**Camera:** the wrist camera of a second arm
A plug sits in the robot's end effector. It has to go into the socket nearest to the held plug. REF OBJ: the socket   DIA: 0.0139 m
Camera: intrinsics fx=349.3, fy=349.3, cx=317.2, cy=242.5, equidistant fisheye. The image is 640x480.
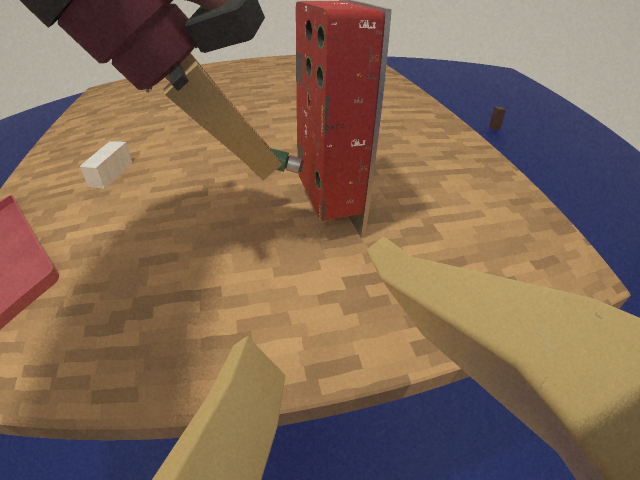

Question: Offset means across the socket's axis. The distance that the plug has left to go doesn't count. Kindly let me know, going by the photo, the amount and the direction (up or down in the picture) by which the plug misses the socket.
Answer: Up, 12.7 mm
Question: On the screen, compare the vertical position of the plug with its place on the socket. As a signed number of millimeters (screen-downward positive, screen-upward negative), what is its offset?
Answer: -12.7 mm
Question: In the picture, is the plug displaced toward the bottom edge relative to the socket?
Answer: No
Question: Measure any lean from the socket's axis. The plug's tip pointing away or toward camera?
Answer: toward
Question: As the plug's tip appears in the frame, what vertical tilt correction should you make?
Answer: Tip tilted up
